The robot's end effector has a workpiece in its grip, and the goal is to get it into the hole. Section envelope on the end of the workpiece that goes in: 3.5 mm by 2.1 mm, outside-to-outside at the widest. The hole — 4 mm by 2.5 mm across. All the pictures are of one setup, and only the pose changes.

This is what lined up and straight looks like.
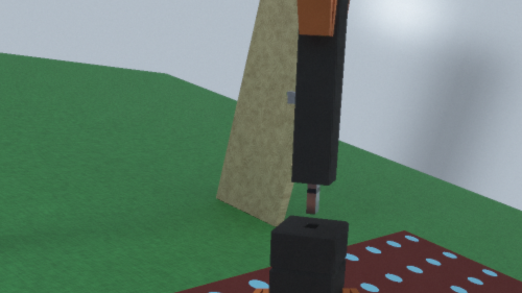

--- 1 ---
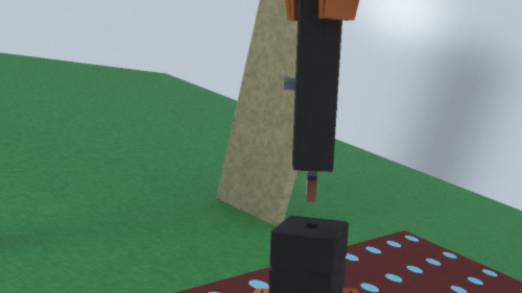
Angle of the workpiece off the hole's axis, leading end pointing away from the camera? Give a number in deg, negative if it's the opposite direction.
0
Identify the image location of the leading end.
[310, 200]
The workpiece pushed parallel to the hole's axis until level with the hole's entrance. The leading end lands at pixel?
[308, 227]

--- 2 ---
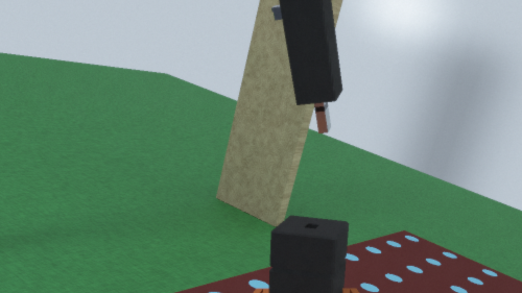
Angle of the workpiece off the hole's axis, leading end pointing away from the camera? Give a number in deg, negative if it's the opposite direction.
12
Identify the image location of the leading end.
[324, 130]
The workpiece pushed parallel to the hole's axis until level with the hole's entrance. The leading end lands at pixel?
[319, 226]

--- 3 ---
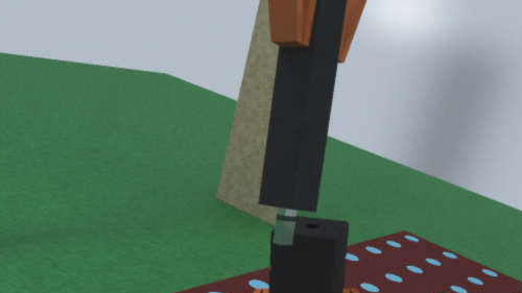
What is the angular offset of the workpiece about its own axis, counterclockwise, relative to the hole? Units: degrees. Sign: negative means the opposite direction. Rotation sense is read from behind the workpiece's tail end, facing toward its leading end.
-24
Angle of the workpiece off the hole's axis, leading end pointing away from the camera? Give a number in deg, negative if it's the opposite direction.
-11
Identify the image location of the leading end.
[282, 244]
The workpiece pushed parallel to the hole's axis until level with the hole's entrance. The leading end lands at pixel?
[282, 246]

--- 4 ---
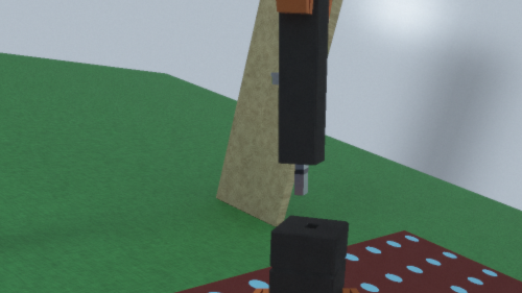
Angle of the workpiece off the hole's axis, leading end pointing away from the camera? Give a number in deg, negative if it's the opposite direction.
0
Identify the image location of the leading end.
[301, 194]
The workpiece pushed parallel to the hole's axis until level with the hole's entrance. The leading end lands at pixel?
[299, 224]
